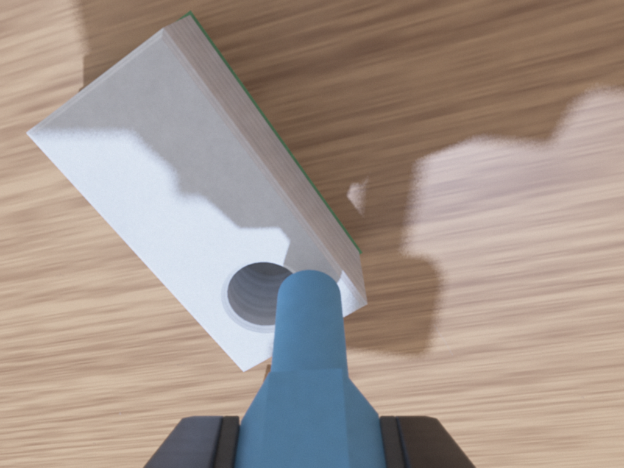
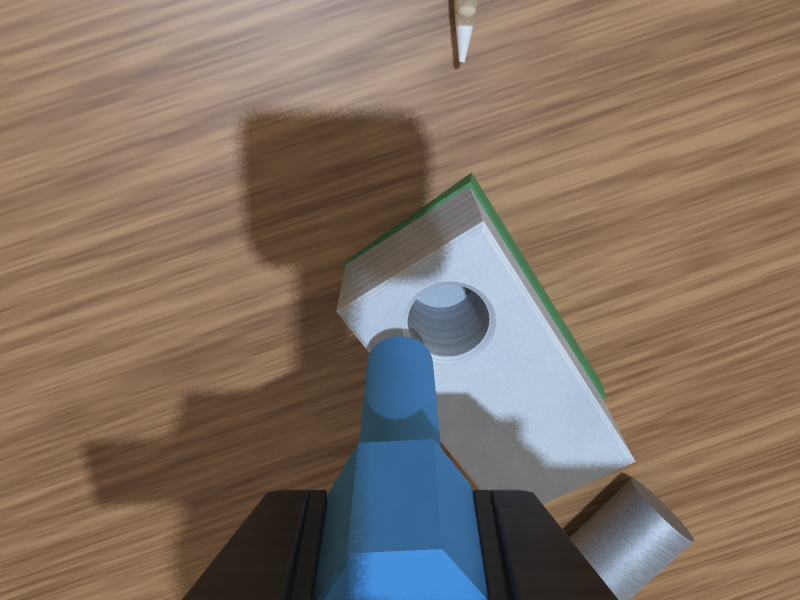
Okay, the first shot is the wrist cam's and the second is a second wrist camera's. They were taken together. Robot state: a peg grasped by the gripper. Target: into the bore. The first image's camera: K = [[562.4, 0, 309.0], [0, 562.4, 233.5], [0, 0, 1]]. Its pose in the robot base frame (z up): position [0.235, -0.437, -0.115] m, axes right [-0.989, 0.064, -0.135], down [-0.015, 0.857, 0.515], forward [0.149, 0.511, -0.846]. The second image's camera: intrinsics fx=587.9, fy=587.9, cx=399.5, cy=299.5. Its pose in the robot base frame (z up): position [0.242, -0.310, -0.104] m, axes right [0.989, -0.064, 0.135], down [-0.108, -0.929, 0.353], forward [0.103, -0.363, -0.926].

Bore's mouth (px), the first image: (264, 297)
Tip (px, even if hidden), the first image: (309, 294)
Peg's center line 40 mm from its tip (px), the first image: (309, 439)
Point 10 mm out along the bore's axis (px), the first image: (261, 323)
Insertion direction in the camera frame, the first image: [0.00, -0.44, 0.90]
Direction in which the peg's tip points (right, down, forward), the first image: [0.00, -0.44, 0.90]
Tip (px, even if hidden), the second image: (399, 362)
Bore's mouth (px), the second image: (448, 324)
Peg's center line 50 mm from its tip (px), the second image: (399, 573)
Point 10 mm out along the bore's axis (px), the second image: (452, 349)
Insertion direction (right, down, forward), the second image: [0.00, -0.44, 0.90]
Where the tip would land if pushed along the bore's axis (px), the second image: (399, 345)
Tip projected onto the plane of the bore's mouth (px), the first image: (309, 278)
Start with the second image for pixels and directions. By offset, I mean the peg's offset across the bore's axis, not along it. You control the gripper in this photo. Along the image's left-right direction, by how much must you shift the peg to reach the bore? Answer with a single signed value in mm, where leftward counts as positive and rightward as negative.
-10.6 mm
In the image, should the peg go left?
No
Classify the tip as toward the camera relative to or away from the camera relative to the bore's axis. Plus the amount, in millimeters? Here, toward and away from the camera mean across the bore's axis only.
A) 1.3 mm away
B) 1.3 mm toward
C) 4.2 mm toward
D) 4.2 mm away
D
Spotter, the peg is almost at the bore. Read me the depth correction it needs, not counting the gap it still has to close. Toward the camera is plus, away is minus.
+4.2 mm
